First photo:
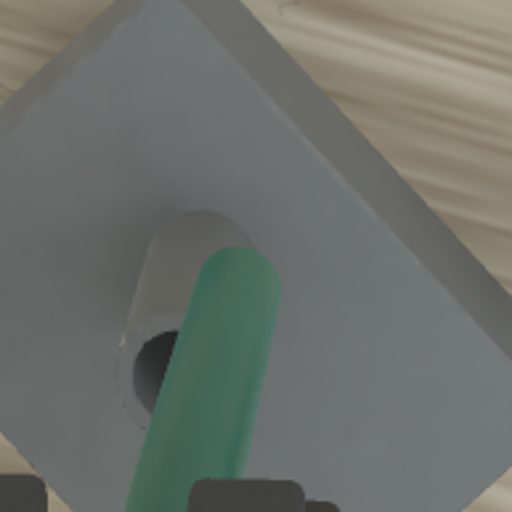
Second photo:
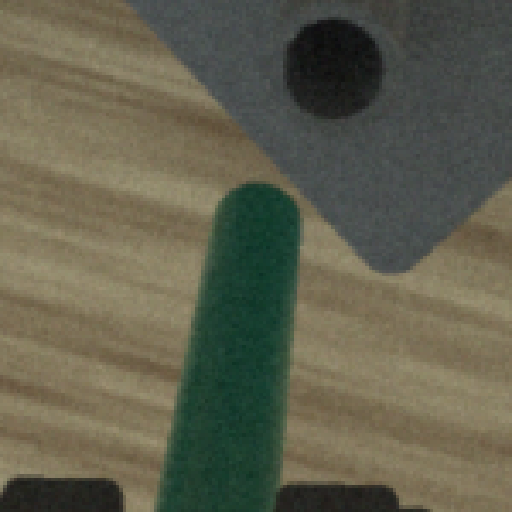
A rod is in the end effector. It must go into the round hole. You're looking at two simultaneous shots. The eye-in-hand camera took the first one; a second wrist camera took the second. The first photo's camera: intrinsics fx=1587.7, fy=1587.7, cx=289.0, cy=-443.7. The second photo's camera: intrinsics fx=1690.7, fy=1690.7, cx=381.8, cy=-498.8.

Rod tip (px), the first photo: (238,289)
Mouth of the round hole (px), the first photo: (178,378)
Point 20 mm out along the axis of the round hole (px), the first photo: (154,498)
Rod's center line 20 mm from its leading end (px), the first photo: (210,397)
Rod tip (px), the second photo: (256,227)
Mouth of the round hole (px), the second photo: (333,70)
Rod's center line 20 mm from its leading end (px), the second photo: (240,342)
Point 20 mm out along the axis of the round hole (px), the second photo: (316,154)
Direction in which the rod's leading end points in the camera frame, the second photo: [-0.01, -0.03, 1.00]
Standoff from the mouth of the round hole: 6 mm
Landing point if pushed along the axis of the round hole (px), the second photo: (264,197)
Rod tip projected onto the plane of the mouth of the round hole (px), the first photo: (242,259)
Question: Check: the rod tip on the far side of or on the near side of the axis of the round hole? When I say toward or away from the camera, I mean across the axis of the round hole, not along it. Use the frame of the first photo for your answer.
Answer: Near side
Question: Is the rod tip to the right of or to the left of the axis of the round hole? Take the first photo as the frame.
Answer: Right
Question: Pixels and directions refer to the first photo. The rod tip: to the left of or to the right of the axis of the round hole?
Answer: Right
